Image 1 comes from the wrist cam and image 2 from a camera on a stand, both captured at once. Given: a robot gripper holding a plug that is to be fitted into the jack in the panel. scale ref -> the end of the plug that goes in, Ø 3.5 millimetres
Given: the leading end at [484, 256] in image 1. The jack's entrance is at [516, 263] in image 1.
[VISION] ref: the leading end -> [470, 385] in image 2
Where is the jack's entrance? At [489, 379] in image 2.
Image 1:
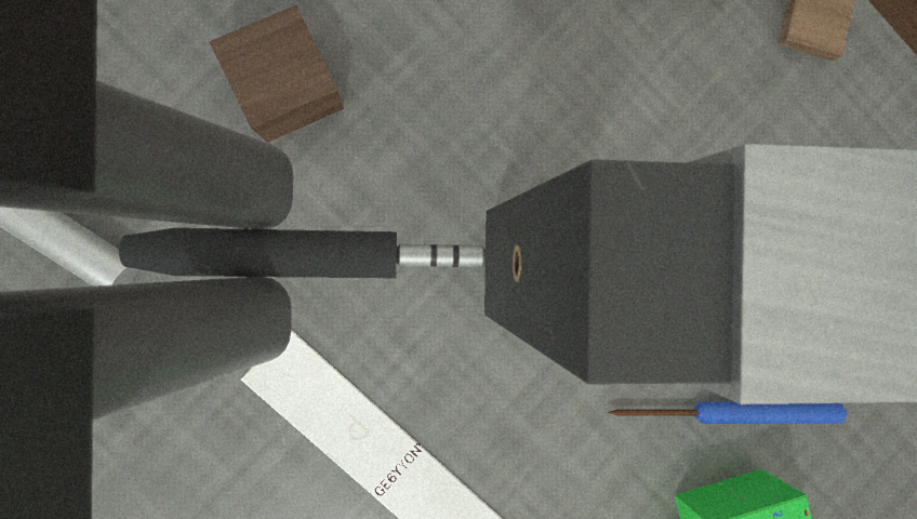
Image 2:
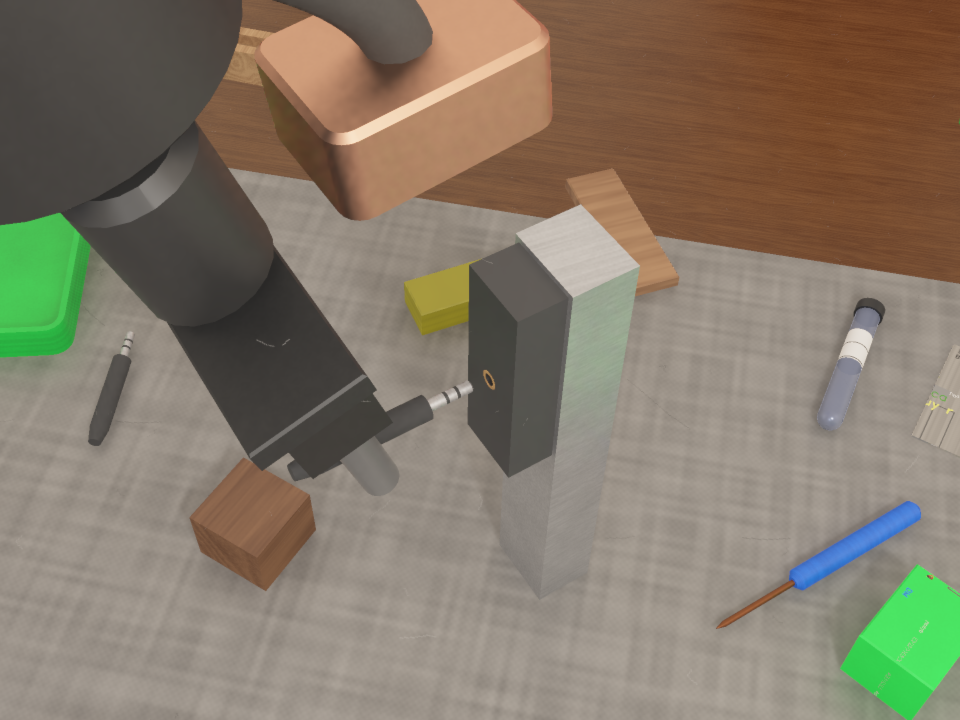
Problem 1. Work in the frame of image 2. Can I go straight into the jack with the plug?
No. Move the plug 0.8 mm down in the image and 0.7 mm towards the camera. Then guide it straight in.
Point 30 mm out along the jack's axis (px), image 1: [326, 260]
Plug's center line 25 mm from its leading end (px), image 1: [325, 254]
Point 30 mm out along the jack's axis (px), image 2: [393, 426]
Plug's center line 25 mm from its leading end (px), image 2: [390, 424]
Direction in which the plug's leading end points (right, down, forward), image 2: [0.85, -0.41, 0.34]
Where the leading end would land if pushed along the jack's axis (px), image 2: [487, 377]
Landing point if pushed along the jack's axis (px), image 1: [516, 256]
